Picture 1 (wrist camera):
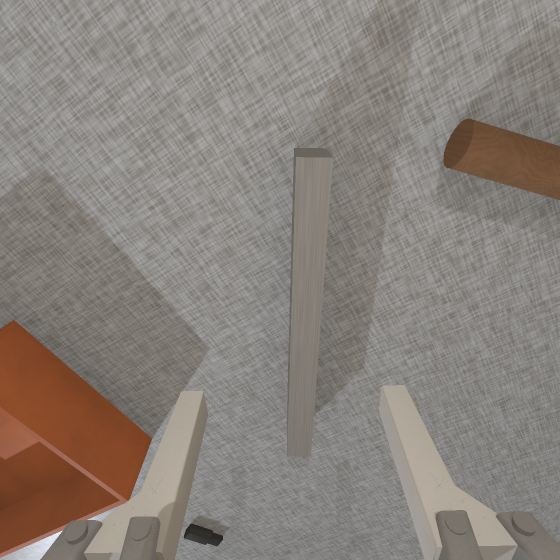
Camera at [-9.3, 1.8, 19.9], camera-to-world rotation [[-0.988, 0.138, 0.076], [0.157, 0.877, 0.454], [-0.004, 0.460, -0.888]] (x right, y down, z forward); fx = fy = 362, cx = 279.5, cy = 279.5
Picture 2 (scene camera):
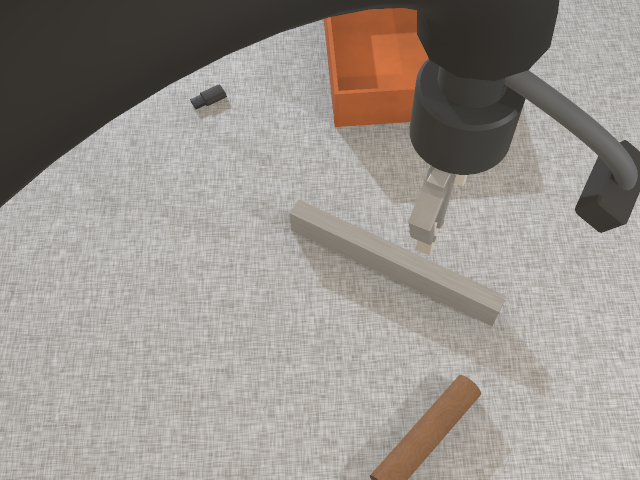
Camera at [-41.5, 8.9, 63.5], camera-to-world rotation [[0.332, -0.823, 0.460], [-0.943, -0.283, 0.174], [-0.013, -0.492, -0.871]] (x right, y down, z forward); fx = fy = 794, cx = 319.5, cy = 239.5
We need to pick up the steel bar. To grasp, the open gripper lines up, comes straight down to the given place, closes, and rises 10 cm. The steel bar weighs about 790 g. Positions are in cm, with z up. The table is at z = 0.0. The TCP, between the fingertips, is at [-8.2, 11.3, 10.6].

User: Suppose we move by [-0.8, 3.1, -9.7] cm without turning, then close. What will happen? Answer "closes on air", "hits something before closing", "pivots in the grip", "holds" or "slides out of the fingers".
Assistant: holds

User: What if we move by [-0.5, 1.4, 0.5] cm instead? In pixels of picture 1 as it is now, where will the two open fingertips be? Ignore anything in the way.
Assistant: [225, 439] and [397, 435]

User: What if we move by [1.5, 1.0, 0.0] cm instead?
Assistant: [172, 427] and [338, 422]

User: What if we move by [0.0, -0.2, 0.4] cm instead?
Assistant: [202, 408] and [382, 403]
